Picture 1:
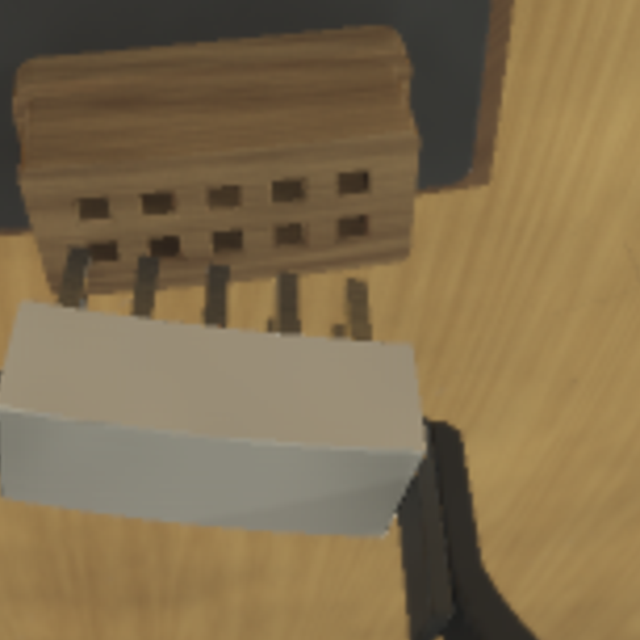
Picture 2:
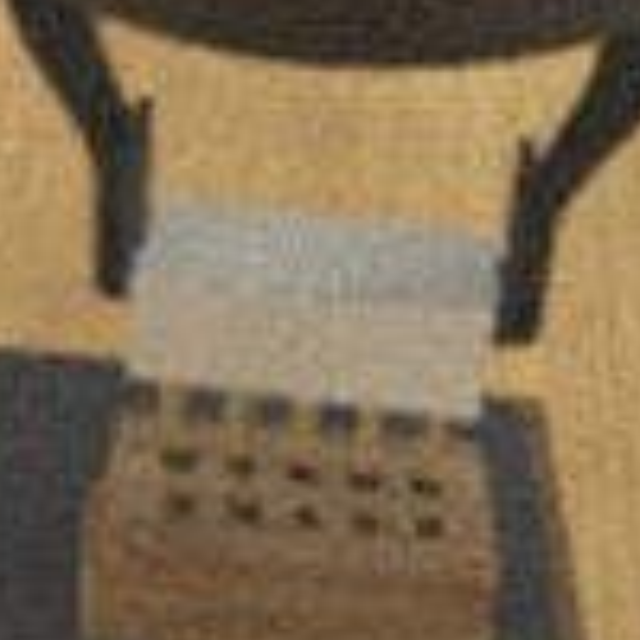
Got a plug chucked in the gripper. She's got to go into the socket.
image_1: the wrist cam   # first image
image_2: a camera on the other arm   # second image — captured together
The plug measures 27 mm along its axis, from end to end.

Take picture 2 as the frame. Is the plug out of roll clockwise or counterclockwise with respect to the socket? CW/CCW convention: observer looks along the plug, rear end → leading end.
clockwise
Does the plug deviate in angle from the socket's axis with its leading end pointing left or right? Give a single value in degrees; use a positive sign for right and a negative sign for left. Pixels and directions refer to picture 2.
+7
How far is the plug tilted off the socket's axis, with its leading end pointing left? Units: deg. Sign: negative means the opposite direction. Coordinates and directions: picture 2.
-7
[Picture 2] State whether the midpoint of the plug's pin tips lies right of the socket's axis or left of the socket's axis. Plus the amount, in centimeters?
left, 0.20 cm
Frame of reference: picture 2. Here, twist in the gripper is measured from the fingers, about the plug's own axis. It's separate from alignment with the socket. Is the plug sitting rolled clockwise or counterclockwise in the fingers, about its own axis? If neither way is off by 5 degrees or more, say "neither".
neither
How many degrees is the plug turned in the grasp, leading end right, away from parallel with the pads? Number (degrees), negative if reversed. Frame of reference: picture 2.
0
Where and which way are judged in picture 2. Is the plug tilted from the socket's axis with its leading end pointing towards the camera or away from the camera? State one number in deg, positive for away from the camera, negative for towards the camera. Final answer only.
-4
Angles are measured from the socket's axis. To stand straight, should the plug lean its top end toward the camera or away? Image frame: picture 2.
toward
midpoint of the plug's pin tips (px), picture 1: (213, 295)
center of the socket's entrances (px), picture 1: (225, 222)
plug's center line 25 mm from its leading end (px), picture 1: (203, 471)
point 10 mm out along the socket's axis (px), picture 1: (232, 283)
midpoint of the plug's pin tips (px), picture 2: (302, 438)
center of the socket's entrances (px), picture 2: (305, 493)
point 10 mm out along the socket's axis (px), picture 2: (320, 436)
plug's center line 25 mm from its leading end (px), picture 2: (318, 268)
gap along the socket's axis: 1.05 cm
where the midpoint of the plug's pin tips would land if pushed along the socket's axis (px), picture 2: (287, 498)
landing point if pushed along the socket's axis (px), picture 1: (207, 231)
